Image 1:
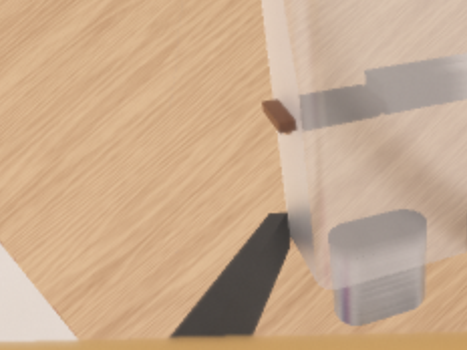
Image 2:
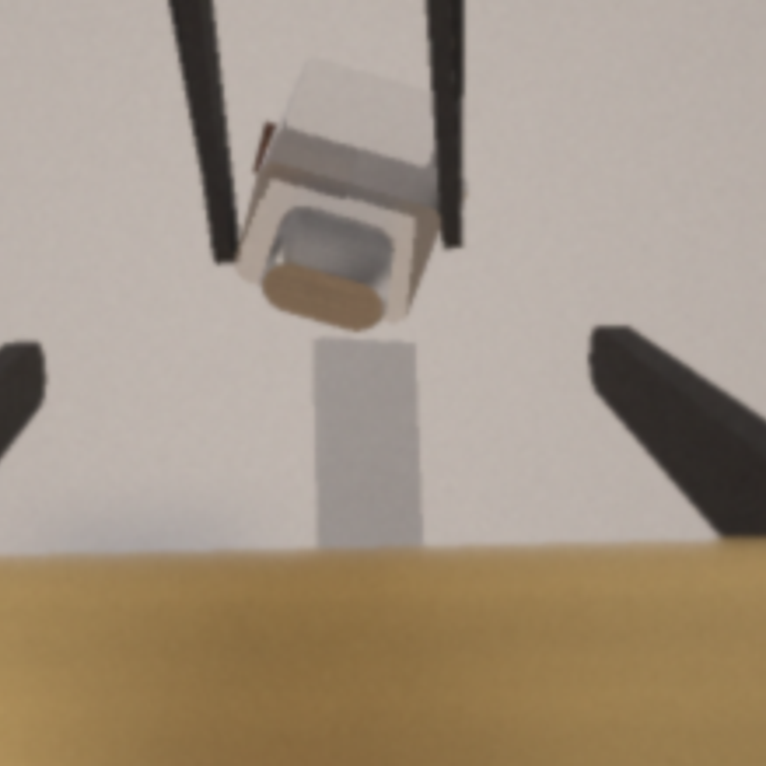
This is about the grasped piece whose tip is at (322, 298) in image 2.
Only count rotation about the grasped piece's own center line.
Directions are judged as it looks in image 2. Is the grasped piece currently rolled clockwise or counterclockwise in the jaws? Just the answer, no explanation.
clockwise
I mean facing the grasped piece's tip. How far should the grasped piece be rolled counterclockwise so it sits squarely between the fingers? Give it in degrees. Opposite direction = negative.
23
